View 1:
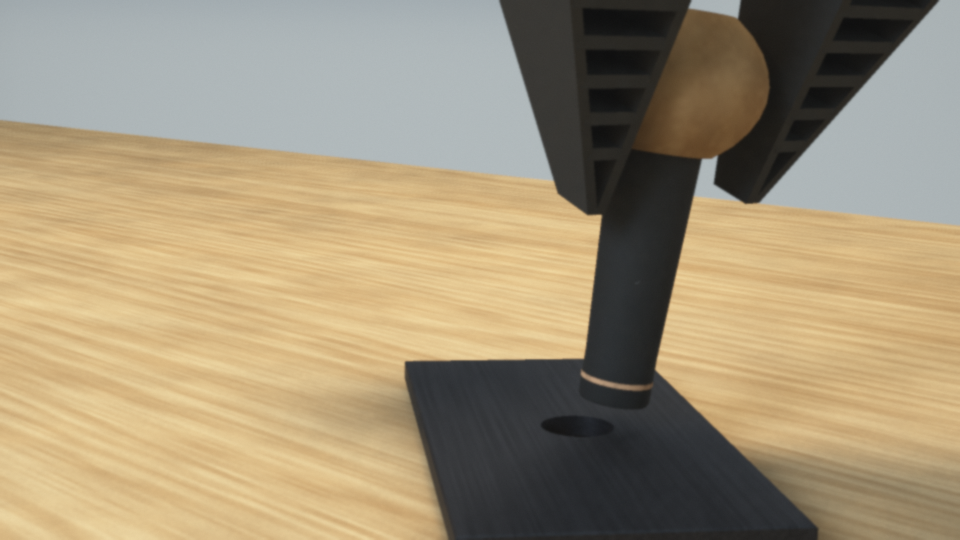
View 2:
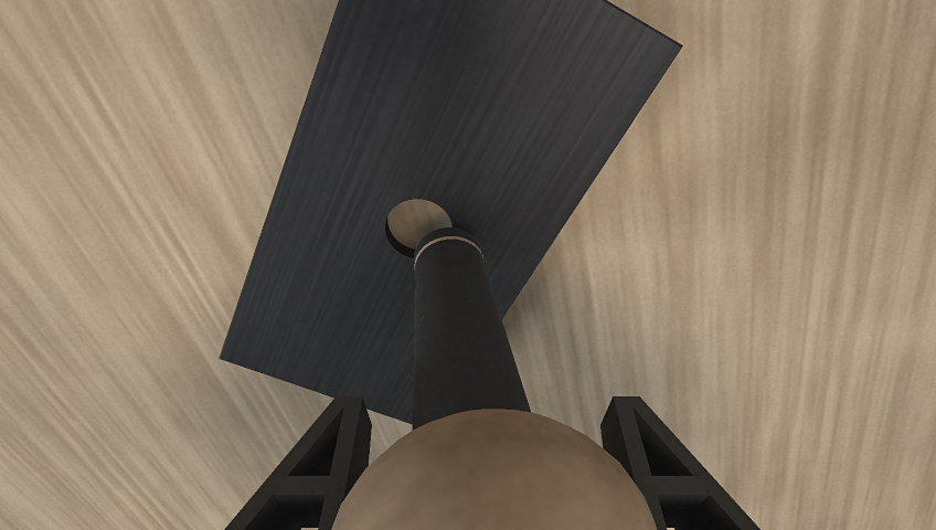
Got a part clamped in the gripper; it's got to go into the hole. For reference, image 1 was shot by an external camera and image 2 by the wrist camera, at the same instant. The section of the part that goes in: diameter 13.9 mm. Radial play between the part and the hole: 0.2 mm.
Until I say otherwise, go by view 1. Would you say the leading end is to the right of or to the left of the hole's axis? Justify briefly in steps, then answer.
Leading end at (613, 399), hole at (577, 426)
Gap along the axis ≈ 5.2 mm
Pushed straight in, it lands at (612, 425)
Its miss has a component of 35.0 px right
Scale that way ≈ 5.16 px/mm
Offset = 35.0 / 5.16 = 6.8 mm
Answer: Right

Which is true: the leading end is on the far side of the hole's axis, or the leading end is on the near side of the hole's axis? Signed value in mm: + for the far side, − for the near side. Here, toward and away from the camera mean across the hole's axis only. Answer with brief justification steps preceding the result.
View 1: leading end at (613, 399), hole at (577, 426)
View 2: leading end at (448, 254), hole at (418, 230)
Let g be the gap along the axis, d the offset away from view 1's camera, and s the offset to the right in view 1
s ≈ 6.8 mm
In view 1 it looks 5.4 mm out along the axis: 0.96 g + 0.29 d = 5.4
In view 2 it looks 4.0 mm out along the axis: 0.47 g - 0.78 d + 0.41 s = 4.0
Solving: g = 5.2 mm, d = 1.6 mm
Answer: 1.6

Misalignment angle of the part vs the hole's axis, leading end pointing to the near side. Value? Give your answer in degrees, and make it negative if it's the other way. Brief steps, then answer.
If it were straight, the part would be seen about 75° from end-on
It's seen about 76° from end-on
Its back end leans 76 - 75 = 1° to the far side, so its leading end points to the near side
Answer: 1

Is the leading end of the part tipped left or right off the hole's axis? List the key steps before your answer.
Leading end at (613, 399)
50 mm back along its center line: (657, 144)
If it were straight, that would be at (622, 141)
The difference has a component of 34.9 px right
At about 5.36 px/mm, that's 34.9 / 5.36 = 6.5 mm
Its back end leans asin(6.5 / 50) = 7° that way, so its leading end points left
Answer: Left
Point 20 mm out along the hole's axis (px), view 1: (580, 325)
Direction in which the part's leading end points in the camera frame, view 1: [-0.15, 0.98, 0.16]
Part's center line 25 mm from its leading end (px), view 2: (459, 337)
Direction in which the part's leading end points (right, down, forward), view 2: [-0.11, -0.57, 0.81]
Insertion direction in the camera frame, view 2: [0.00, -0.52, 0.85]
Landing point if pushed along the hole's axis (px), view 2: (448, 242)
